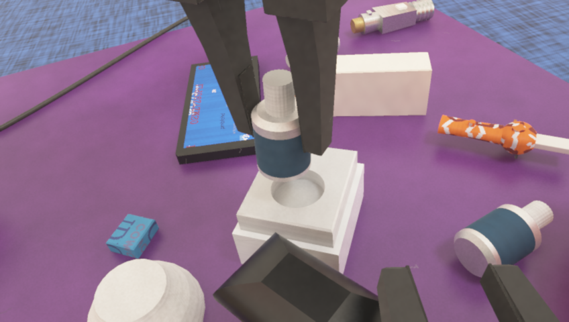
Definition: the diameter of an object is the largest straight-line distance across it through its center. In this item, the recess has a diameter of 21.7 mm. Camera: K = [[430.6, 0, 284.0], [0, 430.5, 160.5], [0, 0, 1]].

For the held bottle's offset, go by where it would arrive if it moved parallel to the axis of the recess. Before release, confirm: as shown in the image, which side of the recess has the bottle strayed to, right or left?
Left

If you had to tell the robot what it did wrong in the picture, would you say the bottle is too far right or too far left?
I'd say it's too far left.

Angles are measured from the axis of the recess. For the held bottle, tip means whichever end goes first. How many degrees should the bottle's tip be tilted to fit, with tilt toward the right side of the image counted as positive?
3.4°

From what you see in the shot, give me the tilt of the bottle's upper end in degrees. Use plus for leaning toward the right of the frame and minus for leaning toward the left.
3.4°

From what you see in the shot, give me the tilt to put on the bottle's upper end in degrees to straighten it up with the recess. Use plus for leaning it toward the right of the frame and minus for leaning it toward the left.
-3.4°
